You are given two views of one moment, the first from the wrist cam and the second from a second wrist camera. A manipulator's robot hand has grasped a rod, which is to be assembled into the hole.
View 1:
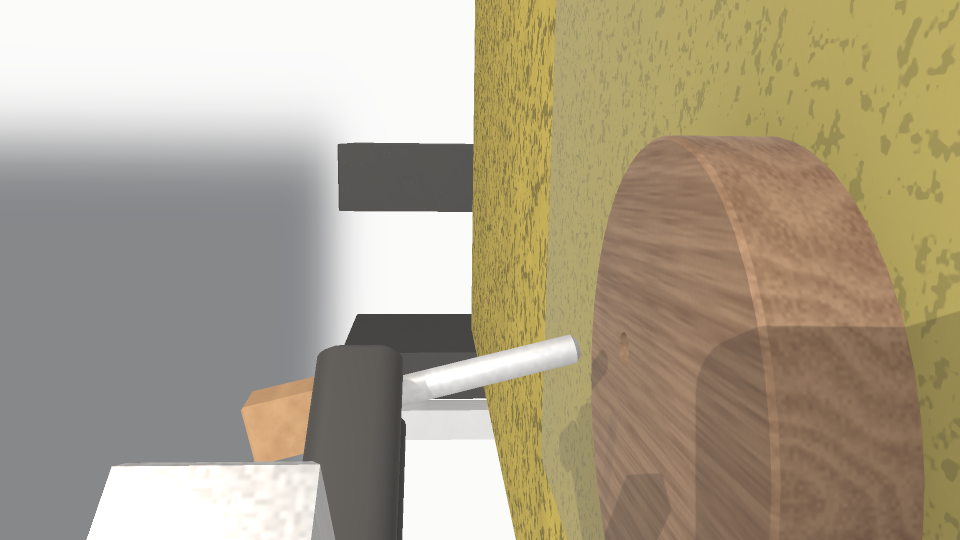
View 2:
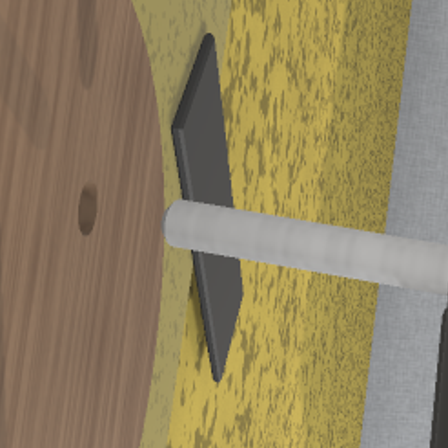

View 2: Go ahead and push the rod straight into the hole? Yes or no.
No. Tilt the rod's back end 3 deg up in the image and 13 deg away from the camera, pivoting on its leading end. Then slide it straight in.
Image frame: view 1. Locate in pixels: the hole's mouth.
[623, 348]
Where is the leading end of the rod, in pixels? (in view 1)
[577, 347]
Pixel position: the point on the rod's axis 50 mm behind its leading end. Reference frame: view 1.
[283, 420]
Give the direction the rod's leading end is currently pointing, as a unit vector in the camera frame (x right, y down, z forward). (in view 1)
[0.97, -0.23, 0.10]
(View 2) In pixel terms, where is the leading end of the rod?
[169, 221]
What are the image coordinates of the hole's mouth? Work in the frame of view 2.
[88, 208]
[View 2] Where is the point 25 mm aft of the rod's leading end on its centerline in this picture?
[400, 262]
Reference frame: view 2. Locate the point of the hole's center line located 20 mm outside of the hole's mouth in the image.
[285, 230]
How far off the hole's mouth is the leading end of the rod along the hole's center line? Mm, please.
8.1 mm
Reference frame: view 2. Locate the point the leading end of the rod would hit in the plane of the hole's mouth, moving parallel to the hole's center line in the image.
[88, 212]
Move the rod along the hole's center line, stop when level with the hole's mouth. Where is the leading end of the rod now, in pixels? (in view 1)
[624, 347]
